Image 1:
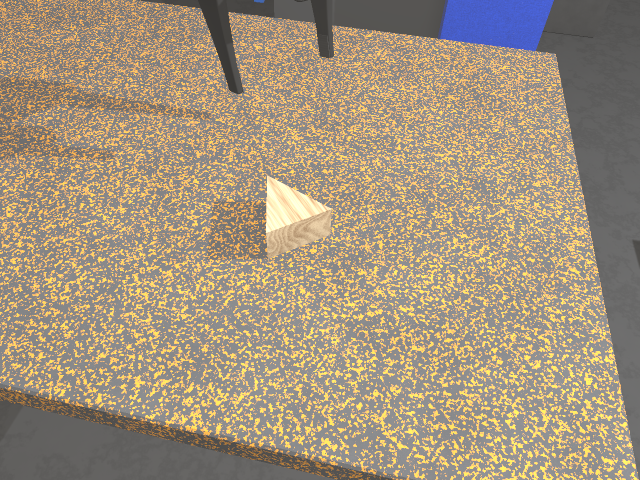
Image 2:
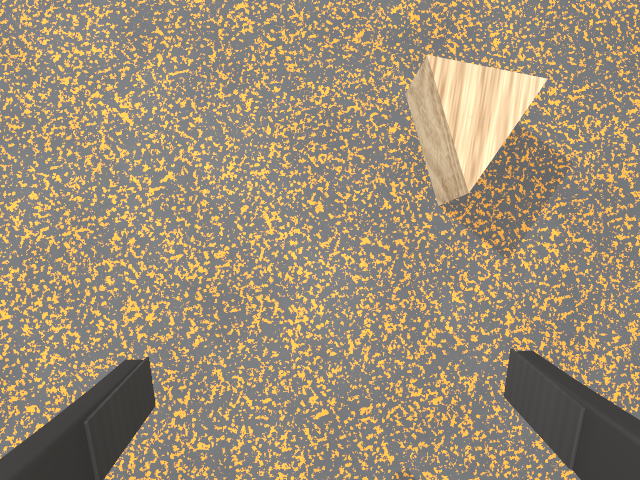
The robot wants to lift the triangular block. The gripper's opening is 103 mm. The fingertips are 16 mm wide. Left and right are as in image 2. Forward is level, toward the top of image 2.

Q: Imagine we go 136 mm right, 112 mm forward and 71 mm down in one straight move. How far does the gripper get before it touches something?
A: About 157 mm
